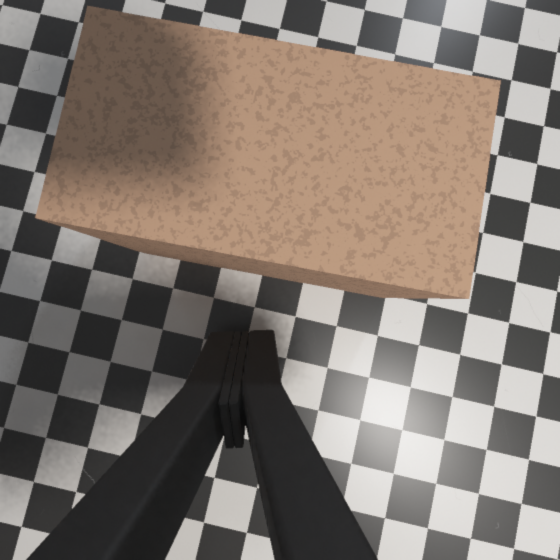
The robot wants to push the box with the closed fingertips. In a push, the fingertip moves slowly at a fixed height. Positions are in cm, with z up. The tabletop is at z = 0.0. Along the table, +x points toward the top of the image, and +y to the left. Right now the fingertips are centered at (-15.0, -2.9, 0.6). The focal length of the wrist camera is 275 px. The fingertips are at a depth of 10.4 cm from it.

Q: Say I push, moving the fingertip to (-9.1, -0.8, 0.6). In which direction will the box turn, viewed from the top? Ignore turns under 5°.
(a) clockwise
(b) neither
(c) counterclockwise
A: a

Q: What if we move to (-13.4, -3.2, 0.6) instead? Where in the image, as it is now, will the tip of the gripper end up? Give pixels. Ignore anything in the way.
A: (252, 308)

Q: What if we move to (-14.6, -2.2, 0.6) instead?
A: (225, 339)
